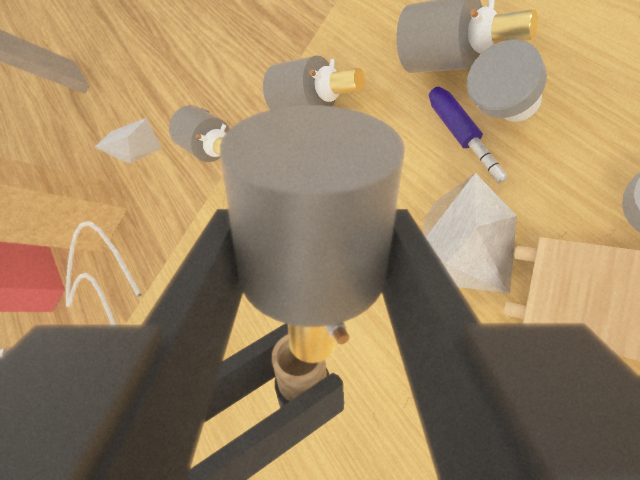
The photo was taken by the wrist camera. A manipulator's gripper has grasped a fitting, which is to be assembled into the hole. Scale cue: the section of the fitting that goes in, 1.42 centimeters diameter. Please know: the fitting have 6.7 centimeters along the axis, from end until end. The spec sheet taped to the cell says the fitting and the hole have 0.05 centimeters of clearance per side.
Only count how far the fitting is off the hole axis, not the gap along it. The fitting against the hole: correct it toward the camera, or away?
away

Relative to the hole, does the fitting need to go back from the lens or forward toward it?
Back from the lens, 8 mm.

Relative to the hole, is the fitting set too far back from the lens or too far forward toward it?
Too far forward toward the lens, 8 mm.

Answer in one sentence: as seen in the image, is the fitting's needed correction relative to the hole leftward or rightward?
Its needed correction is leftward.

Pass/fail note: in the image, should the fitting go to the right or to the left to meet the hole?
To the left

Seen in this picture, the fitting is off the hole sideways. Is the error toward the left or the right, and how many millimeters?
Toward the right, 5 mm

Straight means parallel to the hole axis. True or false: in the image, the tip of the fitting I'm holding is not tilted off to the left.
False

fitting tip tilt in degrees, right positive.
-4

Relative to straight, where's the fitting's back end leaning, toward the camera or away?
It's leaning away from the camera.

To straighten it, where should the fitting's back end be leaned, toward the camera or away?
It should be leaned toward the camera.
